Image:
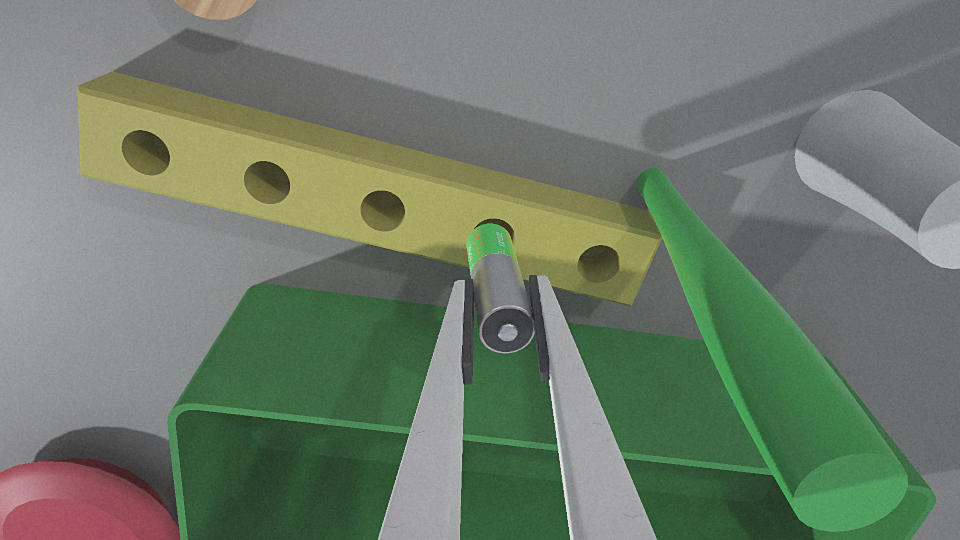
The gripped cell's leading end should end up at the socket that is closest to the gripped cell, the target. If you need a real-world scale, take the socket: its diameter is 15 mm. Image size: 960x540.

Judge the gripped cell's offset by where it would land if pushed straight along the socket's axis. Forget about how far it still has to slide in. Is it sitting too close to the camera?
Yes

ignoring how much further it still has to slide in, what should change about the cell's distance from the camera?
make it farther

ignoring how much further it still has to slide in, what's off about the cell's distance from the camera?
it's too close

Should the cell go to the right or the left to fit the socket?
It should go to the right.

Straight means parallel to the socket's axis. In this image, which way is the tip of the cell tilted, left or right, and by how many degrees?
Left, 5 degrees
